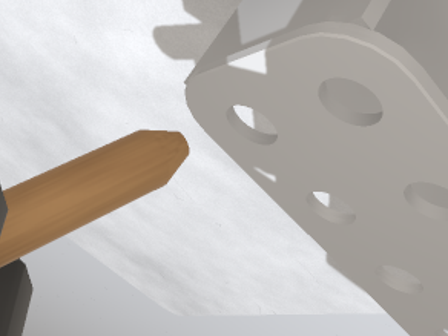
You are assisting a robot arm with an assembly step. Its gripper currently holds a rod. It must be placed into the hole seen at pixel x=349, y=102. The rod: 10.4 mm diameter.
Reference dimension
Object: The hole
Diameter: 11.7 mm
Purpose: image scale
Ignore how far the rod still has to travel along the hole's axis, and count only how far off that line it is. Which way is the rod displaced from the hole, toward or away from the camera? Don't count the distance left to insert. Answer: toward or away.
away
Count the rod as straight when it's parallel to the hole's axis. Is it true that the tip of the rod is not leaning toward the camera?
Yes
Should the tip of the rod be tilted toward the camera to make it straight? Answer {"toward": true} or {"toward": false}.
{"toward": true}
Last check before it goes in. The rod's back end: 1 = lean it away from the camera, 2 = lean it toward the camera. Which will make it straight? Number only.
1
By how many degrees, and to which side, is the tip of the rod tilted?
27° to the right
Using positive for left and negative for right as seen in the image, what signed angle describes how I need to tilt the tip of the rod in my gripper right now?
27°
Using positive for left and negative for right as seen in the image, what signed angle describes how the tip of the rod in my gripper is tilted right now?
-27°
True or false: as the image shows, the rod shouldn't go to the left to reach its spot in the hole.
True
